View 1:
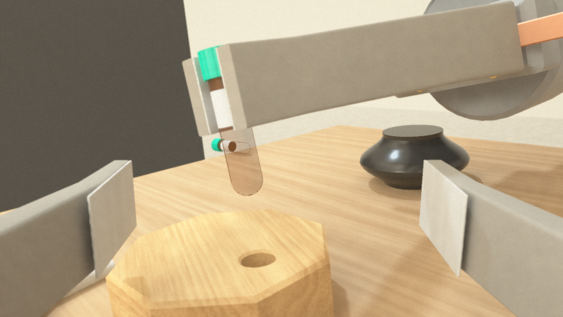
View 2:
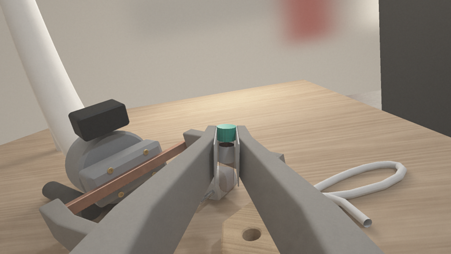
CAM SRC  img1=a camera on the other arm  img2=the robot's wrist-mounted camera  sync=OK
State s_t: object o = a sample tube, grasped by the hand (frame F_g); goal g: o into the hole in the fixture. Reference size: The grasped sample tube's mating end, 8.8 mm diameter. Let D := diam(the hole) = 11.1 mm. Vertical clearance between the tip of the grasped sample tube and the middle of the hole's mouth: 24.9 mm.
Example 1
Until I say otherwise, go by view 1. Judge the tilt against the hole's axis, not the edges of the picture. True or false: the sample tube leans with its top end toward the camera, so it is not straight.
False
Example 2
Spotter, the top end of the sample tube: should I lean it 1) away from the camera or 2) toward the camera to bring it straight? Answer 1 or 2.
2
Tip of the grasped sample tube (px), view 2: (226, 191)
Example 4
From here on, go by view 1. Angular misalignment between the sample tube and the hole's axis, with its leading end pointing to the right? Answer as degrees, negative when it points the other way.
6
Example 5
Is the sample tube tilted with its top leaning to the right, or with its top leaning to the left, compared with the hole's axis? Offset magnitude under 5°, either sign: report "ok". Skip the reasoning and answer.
Left
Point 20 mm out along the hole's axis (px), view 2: (246, 203)
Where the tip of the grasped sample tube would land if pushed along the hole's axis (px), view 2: (233, 227)
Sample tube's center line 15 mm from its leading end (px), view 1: (238, 141)
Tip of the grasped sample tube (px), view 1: (250, 195)
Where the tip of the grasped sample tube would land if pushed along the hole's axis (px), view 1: (259, 278)
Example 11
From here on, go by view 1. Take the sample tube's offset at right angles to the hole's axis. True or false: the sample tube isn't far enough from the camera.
True
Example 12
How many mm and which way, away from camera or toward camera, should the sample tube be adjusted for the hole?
13.3 mm away from the camera.
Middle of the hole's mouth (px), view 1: (258, 258)
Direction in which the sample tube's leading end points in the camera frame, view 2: [0.00, 0.97, 0.25]
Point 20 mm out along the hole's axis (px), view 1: (251, 196)
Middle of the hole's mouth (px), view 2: (251, 233)
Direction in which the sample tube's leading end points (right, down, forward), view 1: [0.21, 0.97, 0.11]
